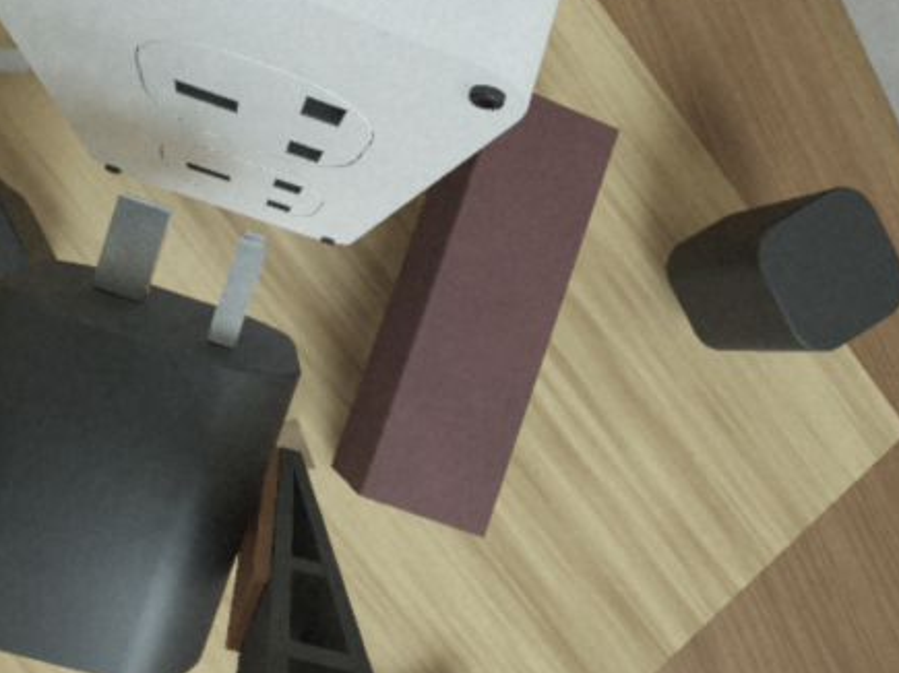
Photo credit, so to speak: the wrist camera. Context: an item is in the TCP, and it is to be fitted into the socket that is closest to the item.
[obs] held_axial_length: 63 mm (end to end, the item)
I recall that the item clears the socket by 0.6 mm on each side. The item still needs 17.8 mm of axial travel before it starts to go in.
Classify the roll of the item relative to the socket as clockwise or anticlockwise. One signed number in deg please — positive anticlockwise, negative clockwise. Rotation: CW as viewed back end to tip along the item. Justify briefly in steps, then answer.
Across its tip, its midline runs from (121, 191) to (267, 241)
Matched to the socket, that would run from (121, 191) to (267, 241)
So it's rolled about 0°
=> 0
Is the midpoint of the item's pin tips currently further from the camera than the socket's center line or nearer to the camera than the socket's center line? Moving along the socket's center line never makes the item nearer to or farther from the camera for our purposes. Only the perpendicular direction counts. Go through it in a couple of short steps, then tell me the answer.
Tip at (195, 217), socket at (253, 113)
Gap along the axis ≈ 17.8 mm
Pushed straight in, it lands at (230, 108)
Its miss has a component of 3.5 px further from the camera
Scale that way ≈ 1.97 px/mm
Offset = 3.5 / 1.97 = 1.8 mm
=> Further
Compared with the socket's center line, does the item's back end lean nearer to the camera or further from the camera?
Further
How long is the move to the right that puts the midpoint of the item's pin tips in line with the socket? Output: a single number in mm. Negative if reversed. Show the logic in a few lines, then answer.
Tip at (195, 217), socket at (253, 113)
Gap along the axis ≈ 17.8 mm
Pushed straight in, it lands at (230, 108)
Its miss has a component of 23.6 px to the left
Scale that way ≈ 6.62 px/mm
Offset = 23.6 / 6.62 = 3.6 mm
=> 3.6
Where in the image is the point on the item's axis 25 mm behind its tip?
(146, 368)
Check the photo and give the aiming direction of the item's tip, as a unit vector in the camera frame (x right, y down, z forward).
[0.33, -0.94, -0.12]
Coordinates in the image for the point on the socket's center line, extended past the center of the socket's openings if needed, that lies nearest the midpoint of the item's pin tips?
(218, 222)
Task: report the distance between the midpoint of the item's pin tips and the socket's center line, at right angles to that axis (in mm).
4.0
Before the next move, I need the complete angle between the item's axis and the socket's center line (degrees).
12
